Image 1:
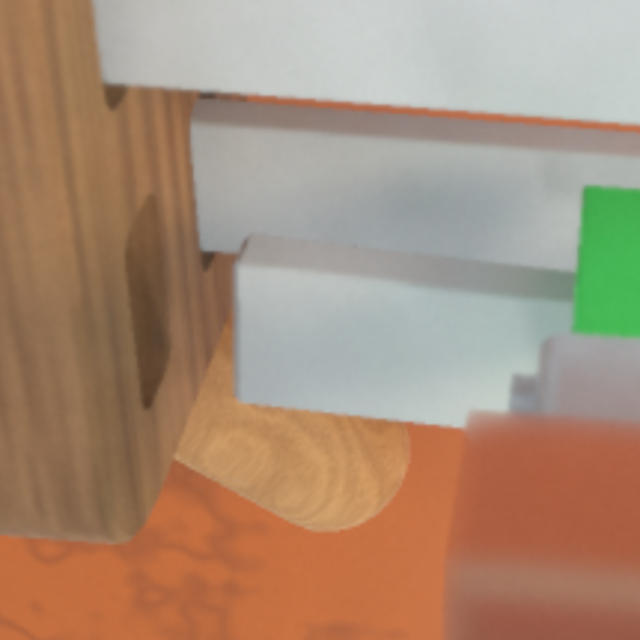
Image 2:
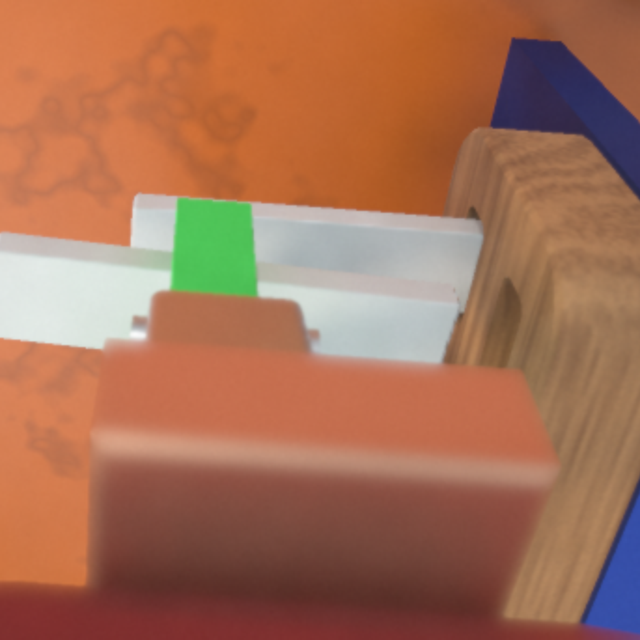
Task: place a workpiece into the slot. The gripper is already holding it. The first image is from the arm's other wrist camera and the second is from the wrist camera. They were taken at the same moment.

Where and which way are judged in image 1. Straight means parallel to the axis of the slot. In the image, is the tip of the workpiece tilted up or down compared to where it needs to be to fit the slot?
up
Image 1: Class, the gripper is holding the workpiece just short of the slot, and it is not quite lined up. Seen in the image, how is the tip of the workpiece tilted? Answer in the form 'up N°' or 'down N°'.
up 2°
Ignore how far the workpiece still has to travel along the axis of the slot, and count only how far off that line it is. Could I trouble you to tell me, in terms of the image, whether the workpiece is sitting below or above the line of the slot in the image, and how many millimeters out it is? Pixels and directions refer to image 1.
Below, 0.8 mm
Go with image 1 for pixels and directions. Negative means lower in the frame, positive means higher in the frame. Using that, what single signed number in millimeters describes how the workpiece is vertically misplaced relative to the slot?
-0.8 mm
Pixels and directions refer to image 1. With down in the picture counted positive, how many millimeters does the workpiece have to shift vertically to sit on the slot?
-0.8 mm
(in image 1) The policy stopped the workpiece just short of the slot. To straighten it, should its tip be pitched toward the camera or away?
Its tip should be pitched away from the camera.
